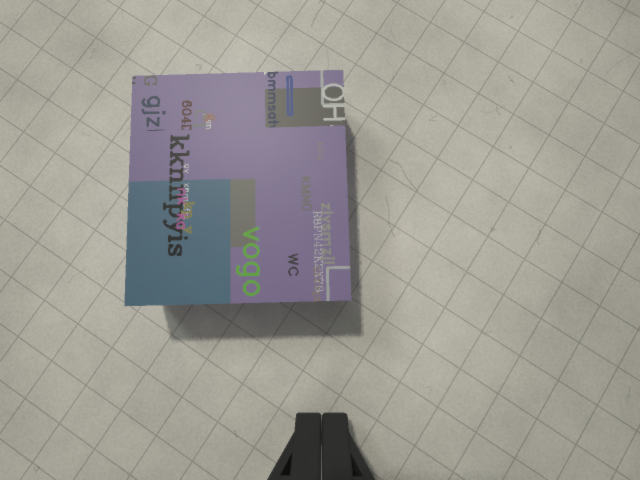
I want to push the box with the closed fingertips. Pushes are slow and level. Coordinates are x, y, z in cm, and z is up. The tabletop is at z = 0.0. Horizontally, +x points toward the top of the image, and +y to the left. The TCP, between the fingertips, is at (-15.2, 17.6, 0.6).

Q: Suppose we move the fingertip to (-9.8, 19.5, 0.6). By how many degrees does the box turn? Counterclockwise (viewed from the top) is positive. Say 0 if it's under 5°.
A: 0

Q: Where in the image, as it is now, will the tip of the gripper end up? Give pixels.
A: (263, 246)

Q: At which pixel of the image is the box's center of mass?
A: (246, 193)
